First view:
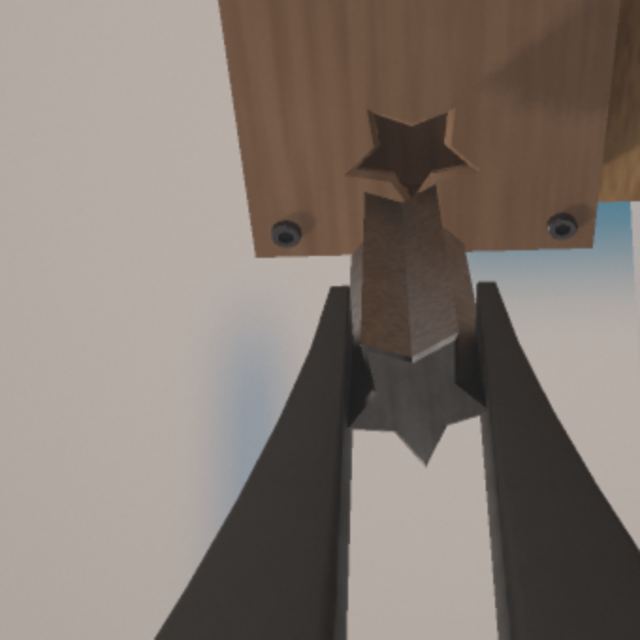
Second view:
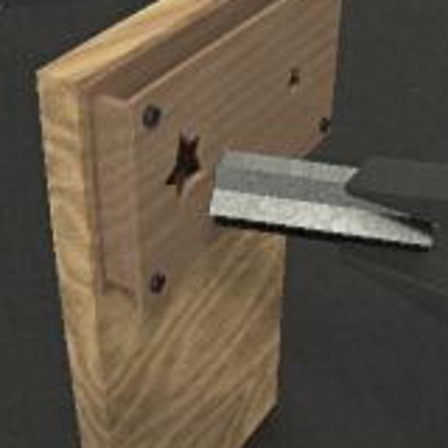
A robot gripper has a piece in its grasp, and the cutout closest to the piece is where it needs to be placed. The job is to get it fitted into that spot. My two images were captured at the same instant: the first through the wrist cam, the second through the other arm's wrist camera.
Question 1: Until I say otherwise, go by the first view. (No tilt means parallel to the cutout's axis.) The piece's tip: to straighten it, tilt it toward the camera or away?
Toward, by 20°.
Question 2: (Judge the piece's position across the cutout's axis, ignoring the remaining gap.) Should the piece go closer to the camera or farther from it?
Closer
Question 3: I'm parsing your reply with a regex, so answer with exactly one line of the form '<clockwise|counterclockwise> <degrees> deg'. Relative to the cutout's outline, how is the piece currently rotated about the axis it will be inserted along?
counterclockwise 5 deg
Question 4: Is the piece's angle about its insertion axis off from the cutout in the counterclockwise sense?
Yes.
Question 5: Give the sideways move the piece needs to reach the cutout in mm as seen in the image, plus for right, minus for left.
+1 mm
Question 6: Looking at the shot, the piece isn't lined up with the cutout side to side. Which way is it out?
Left
